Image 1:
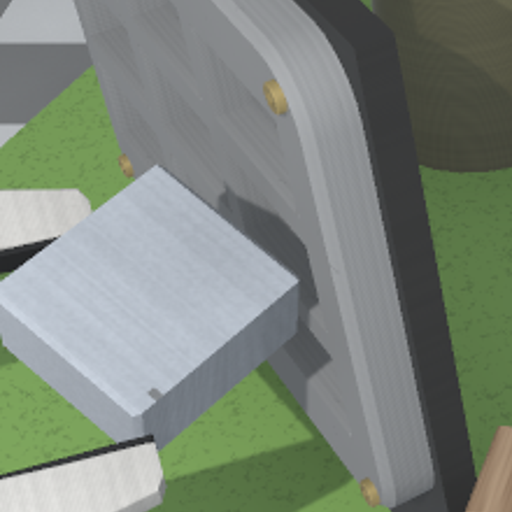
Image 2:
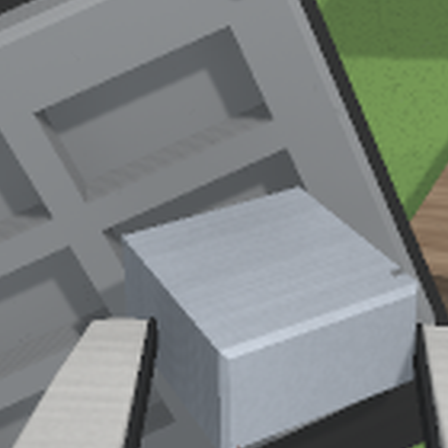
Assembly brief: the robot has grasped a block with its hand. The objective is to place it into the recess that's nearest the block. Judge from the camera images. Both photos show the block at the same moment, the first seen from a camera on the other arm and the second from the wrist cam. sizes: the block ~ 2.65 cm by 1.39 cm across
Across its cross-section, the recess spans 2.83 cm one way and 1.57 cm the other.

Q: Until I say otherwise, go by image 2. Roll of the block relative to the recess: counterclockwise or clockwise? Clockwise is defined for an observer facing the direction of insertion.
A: clockwise
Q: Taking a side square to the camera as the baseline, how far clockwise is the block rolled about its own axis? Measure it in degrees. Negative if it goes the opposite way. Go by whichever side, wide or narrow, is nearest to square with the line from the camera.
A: 35
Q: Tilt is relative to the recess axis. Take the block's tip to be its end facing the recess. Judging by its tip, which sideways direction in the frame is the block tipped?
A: Left
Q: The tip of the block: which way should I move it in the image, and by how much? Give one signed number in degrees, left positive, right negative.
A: -20°
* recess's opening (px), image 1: (273, 238)
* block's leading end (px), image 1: (231, 246)
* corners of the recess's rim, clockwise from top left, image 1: (222, 145), (305, 246), (327, 333), (245, 230)
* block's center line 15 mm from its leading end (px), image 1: (149, 312)
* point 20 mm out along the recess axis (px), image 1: (137, 294)
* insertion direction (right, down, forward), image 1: [0.82, -0.39, 0.42]
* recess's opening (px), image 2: (216, 231)
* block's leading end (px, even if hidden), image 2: (213, 252)
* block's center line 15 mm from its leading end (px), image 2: (266, 307)
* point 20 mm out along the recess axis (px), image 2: (236, 318)
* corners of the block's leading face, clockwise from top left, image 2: (125, 237), (291, 191), (291, 266), (130, 317)
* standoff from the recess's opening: 0.57 cm
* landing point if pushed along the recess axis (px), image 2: (208, 229)
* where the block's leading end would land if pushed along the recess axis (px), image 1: (270, 230)
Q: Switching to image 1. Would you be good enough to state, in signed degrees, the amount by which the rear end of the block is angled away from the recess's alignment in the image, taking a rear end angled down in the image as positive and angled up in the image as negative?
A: +15°
